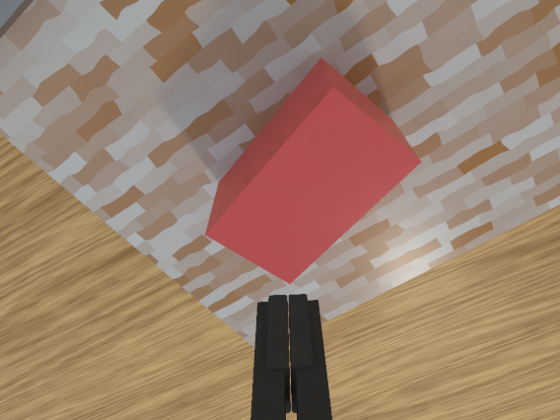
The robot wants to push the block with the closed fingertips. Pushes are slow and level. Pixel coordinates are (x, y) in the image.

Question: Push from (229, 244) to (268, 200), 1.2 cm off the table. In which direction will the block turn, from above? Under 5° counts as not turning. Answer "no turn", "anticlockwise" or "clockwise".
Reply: no turn
